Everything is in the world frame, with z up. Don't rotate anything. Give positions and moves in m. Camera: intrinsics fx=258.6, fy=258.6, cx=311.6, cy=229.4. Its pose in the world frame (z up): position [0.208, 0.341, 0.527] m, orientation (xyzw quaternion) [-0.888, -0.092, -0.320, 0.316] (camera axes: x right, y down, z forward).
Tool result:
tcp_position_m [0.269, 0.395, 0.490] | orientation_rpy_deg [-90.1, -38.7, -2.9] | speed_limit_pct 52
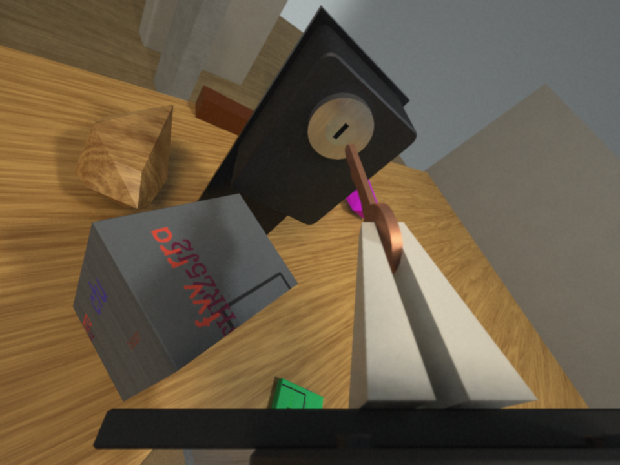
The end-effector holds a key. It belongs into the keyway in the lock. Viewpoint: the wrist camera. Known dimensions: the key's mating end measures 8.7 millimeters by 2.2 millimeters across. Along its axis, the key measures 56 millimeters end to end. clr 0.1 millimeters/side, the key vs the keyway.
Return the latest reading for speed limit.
52%

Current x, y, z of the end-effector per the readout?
[0.269, 0.395, 0.490]

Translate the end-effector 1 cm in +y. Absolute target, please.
[0.269, 0.405, 0.490]
